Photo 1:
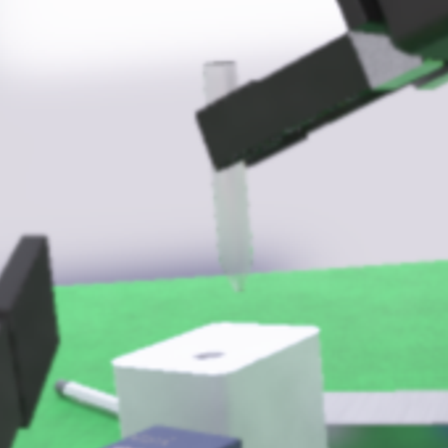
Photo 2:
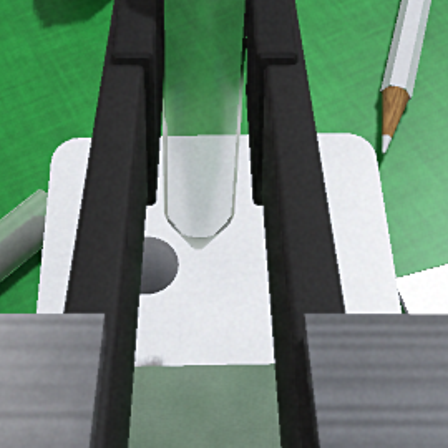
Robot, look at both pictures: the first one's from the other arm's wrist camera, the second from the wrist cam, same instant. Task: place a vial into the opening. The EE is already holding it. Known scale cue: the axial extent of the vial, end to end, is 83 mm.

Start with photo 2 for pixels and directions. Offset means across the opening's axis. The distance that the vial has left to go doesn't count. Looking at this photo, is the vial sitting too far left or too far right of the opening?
It's sitting too far right.
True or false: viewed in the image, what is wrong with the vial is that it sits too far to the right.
True
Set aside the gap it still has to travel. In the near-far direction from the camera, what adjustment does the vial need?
Move it farther from the camera.
